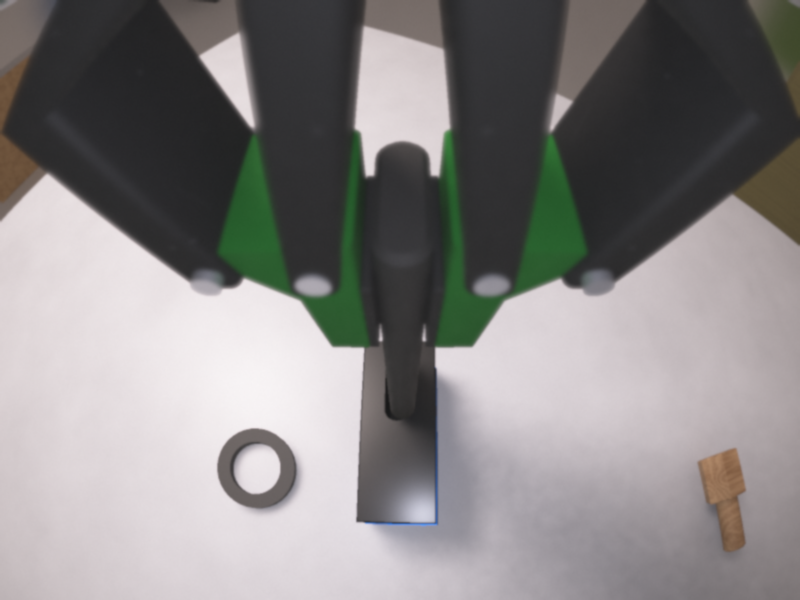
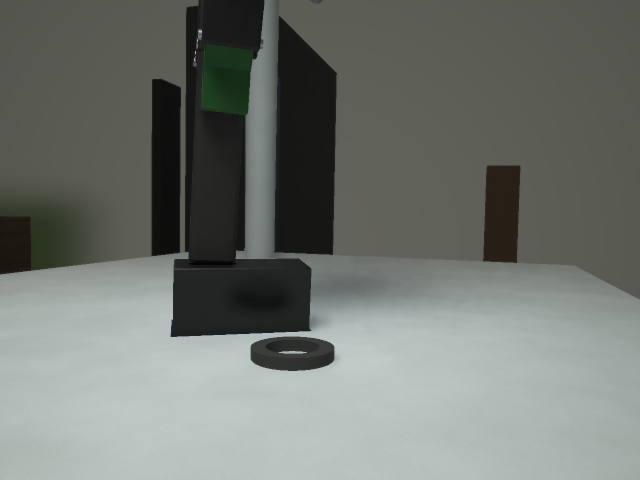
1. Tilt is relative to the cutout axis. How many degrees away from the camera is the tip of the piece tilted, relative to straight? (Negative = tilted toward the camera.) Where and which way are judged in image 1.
3°

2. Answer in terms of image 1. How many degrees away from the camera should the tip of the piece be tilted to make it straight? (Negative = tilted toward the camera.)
-3°

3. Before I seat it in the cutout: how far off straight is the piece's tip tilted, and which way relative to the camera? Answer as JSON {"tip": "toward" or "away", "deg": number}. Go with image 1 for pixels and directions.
{"tip": "away", "deg": 3}

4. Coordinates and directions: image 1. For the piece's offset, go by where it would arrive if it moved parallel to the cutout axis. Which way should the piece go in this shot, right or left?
It should go left.

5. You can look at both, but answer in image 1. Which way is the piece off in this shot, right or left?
It's off to the right.

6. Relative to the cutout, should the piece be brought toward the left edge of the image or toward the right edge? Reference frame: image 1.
It should be brought toward the left edge.

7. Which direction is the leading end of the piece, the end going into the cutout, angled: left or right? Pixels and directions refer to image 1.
left

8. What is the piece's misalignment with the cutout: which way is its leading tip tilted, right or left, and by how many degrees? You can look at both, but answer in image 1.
Left, 2 degrees

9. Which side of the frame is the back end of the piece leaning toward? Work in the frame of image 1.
Right
